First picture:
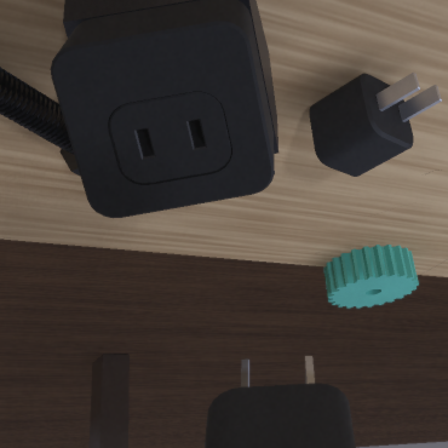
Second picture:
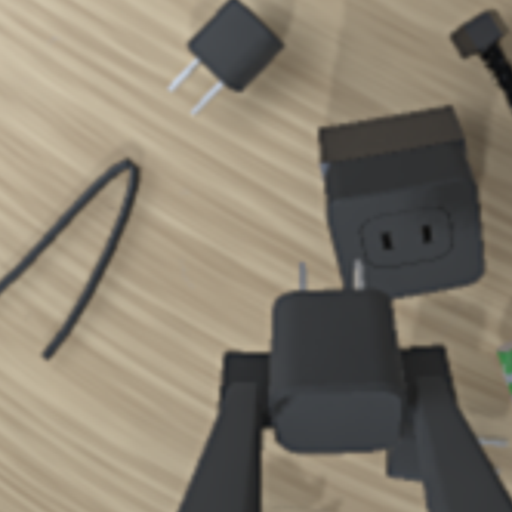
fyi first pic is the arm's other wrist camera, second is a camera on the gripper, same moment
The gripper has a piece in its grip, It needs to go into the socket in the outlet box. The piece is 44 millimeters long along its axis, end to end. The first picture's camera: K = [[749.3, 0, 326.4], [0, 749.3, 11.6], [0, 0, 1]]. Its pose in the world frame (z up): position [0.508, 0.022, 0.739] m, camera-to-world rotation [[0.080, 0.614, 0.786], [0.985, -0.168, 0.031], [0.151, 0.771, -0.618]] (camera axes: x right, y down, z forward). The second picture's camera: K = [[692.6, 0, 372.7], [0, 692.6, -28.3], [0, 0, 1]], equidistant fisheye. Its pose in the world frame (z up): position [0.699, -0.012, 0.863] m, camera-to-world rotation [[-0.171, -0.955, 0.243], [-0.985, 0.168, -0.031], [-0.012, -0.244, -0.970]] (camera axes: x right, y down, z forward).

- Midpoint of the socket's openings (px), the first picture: [170, 139]
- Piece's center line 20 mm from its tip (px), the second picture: [333, 334]
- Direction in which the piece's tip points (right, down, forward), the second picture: [-0.08, -0.35, 0.93]
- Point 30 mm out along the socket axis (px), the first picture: [154, 207]
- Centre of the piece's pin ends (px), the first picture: [277, 369]
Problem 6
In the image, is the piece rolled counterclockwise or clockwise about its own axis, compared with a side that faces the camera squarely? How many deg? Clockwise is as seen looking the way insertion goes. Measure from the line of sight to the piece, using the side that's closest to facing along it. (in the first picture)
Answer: 1.0° clockwise
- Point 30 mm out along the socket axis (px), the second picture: [420, 306]
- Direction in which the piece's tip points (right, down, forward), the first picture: [-0.08, -0.28, 0.96]
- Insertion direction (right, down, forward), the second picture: [-0.08, -0.32, 0.94]
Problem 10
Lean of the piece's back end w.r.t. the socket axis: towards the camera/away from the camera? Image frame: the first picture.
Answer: Towards
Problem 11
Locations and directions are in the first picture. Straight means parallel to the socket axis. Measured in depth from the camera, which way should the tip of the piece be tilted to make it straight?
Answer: Toward the camera
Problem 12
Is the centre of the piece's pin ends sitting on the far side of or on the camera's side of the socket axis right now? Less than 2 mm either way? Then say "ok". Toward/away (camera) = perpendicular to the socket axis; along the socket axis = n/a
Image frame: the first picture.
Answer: Far side
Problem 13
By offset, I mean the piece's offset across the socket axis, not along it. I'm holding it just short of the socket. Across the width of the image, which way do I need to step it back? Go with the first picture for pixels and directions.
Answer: To the left.
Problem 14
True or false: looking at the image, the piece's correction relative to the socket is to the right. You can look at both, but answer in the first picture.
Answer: False
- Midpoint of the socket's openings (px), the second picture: [407, 238]
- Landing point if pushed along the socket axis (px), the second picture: [325, 164]
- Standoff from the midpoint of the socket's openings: 44 mm
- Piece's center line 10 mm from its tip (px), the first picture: [278, 407]
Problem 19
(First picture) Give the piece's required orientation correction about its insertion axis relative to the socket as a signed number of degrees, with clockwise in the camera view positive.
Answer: -9.5°
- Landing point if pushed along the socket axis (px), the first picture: [273, 238]
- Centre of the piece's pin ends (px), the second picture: [330, 270]
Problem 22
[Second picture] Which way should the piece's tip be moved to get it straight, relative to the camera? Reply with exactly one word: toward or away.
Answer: away
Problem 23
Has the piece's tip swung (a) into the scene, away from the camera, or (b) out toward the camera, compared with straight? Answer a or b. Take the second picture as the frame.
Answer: b
